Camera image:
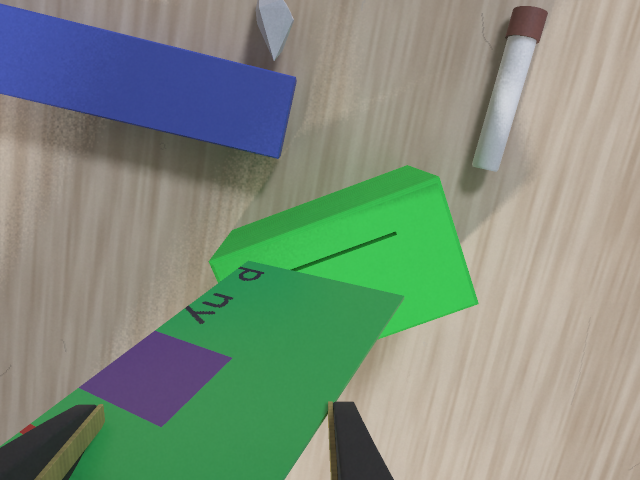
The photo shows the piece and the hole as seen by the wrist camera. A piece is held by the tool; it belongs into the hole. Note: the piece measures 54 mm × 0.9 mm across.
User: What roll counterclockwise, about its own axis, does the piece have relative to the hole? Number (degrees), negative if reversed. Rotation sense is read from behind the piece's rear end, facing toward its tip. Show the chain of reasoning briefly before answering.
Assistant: Across its tip, its midline runs from (252, 262) to (400, 295)
Matched to the hole, that would run from (259, 285) to (395, 267)
So it's rolled about 20° clockwise
Answer: -20

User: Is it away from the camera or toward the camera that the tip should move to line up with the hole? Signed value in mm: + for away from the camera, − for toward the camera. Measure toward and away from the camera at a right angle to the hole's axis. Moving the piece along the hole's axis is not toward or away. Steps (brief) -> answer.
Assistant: Tip at (320, 277), hole at (322, 259)
Gap along the axis ≈ 20.2 mm
Pushed straight in, it lands at (318, 259)
Its miss has a component of 0.6 px toward the camera
Scale that way ≈ 2.77 px/mm
Offset = 0.6 / 2.77 = 0.2 mm
Answer: 0.2

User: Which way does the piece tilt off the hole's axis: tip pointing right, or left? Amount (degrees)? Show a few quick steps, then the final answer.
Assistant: Tip at (320, 277)
50 mm back along its center line: (212, 384)
If it were straight, that would be at (326, 354)
The difference has a component of 122.5 px left
At about 4.72 px/mm, that's 122.5 / 4.72 = 26.0 mm
Its rear end leans asin(26.0 / 50) = 31° that way, so its tip points right
Answer: 31 deg right

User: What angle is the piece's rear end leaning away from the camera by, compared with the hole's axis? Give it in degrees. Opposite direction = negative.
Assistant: 12

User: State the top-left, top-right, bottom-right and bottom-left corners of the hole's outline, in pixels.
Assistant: (251, 283), (393, 232), (394, 235), (253, 287)

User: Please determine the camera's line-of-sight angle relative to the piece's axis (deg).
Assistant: 42

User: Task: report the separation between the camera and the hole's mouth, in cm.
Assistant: 16.3 cm

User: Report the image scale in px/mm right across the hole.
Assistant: 2.9
